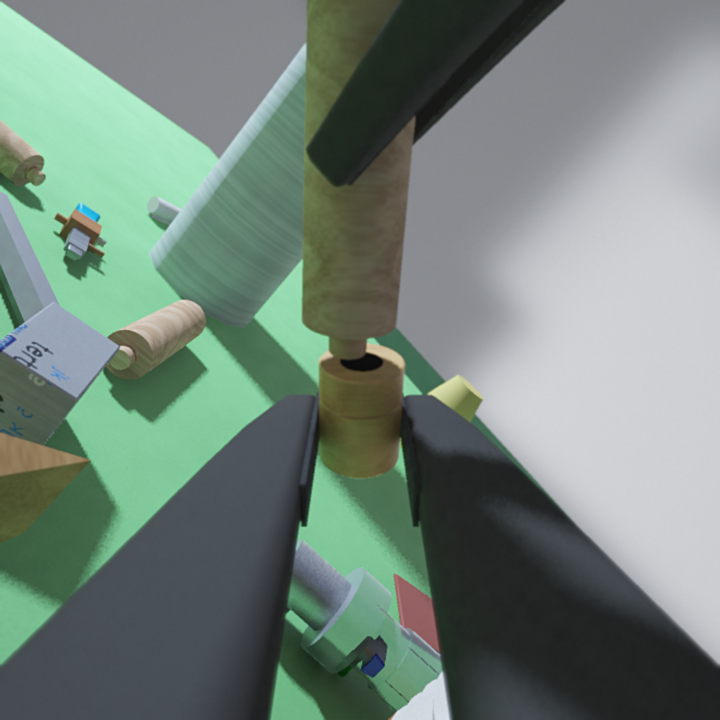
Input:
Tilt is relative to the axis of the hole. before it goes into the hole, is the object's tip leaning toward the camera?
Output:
yes

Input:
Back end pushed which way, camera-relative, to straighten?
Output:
Toward the camera.

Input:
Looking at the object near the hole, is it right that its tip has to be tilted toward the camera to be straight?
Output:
No

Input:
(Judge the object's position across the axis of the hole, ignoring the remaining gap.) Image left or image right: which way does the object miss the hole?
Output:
Image left

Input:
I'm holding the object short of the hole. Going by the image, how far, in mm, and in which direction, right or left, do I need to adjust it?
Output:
3.1 mm, right

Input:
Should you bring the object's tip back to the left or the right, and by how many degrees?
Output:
The right, 1.9°

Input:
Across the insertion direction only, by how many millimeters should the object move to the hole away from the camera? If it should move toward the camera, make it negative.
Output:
-1.1 mm

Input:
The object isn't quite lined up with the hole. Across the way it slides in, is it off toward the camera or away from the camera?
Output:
away
